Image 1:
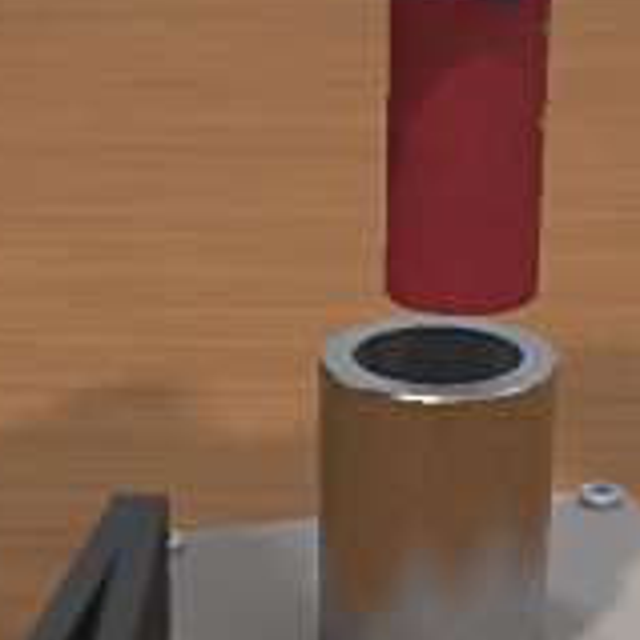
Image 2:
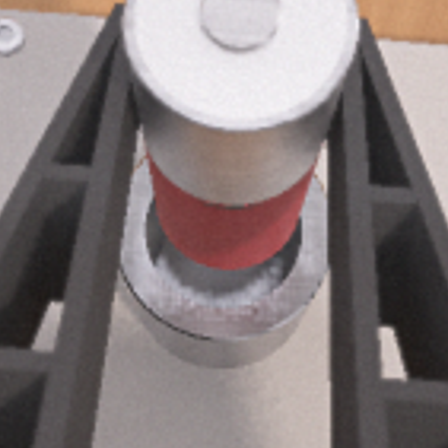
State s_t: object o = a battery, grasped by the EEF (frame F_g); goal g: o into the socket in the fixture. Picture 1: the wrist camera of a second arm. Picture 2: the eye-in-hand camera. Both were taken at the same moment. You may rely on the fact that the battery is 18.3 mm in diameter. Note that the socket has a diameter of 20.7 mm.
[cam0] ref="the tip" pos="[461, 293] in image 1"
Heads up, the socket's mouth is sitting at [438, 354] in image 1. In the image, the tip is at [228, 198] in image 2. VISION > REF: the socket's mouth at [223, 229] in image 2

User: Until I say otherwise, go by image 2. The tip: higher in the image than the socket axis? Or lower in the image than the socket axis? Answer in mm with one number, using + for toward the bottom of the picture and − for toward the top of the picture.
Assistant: -2.5
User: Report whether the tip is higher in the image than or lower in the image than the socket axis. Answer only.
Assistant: Higher
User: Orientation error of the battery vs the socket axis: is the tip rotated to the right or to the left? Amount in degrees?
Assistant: 0°
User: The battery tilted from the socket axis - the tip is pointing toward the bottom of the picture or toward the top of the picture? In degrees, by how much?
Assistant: 0°
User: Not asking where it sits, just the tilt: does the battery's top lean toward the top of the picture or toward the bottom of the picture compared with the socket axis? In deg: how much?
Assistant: 0°
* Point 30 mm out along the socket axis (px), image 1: [444, 108]
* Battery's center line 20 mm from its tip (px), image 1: [465, 128]
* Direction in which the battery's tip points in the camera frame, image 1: [0.01, 0.88, 0.48]
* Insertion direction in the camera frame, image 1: [0.01, 0.88, 0.48]
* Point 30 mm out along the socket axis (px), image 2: [226, 176]
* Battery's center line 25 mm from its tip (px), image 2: [231, 148]
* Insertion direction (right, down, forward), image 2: [0.04, 0.27, 0.96]
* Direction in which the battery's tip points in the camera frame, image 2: [0.04, 0.27, 0.96]
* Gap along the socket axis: 7.6 mm
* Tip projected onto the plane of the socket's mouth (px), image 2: [227, 210]
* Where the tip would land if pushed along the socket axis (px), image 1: [459, 353]
